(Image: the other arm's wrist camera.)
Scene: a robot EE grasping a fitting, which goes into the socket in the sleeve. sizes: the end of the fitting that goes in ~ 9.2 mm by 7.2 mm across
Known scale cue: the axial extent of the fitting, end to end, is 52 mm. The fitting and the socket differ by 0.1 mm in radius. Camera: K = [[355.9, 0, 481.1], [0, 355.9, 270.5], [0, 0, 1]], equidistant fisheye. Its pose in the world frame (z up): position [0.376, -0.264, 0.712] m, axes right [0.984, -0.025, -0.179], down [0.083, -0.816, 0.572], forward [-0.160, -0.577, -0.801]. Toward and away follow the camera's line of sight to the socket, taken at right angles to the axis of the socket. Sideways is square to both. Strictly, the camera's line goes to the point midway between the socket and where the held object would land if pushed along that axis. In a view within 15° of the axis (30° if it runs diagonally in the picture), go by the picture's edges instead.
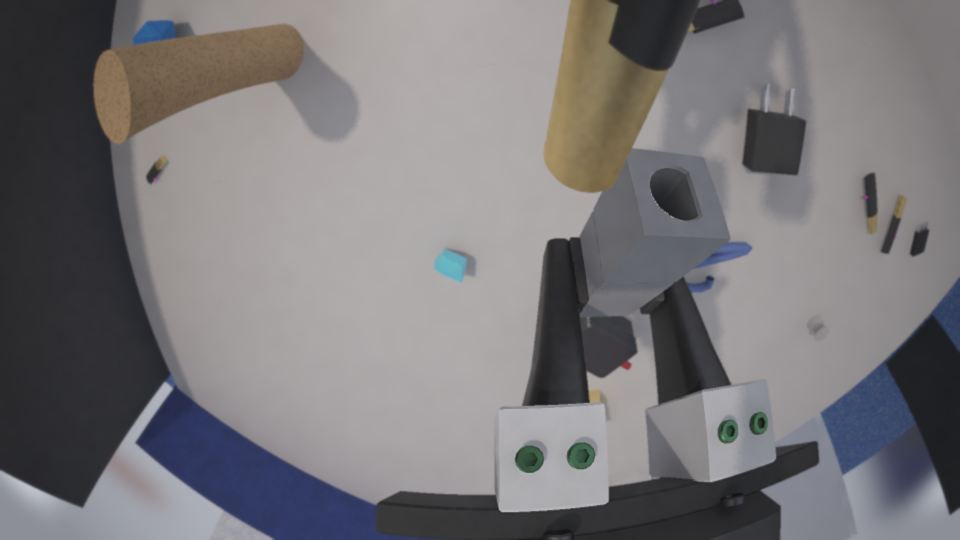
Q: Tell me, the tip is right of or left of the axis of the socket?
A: left
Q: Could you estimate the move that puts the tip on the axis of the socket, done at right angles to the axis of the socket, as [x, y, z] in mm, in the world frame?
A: [17.3, 1.4, -5.8]
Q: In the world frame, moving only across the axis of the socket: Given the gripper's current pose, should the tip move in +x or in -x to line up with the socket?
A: +x
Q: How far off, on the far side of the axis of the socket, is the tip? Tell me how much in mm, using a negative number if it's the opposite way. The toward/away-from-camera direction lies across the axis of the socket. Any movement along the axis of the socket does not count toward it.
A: -13.4
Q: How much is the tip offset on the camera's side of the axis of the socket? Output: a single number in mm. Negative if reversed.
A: 13.4
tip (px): [583, 160]
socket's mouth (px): [678, 191]
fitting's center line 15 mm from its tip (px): [620, 48]
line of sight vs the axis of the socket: 46 degrees
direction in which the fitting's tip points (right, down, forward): [0.02, 0.37, 0.93]
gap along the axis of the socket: 9.1 mm
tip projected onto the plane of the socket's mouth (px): [567, 203]
